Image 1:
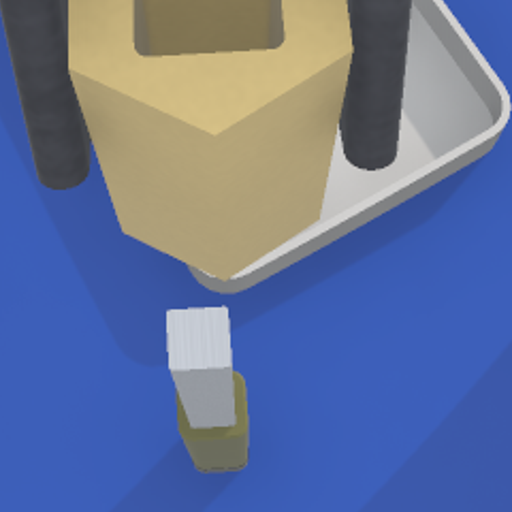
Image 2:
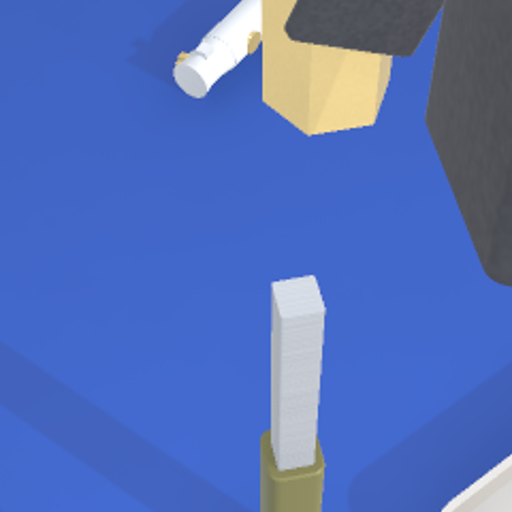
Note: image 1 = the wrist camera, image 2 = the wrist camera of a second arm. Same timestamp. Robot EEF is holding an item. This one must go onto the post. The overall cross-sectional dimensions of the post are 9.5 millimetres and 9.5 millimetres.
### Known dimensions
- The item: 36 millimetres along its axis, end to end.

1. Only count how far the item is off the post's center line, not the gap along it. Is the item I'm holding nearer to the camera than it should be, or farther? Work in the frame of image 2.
It's nearer than it should be.

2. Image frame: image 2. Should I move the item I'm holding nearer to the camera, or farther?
I should move it farther.

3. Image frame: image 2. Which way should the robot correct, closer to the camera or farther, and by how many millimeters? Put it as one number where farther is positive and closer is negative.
+3.7 mm

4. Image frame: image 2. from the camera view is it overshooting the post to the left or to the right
to the right

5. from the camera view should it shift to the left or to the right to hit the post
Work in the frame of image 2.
to the left

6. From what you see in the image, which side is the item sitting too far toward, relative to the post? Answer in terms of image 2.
The right
